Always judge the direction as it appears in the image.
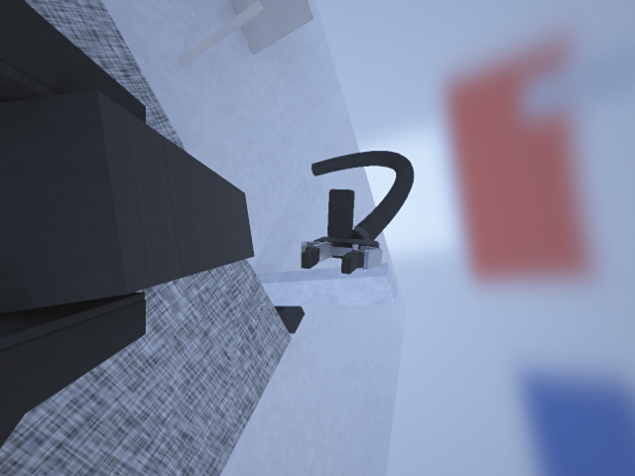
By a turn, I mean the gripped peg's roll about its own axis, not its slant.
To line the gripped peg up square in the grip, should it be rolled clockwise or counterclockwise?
clockwise
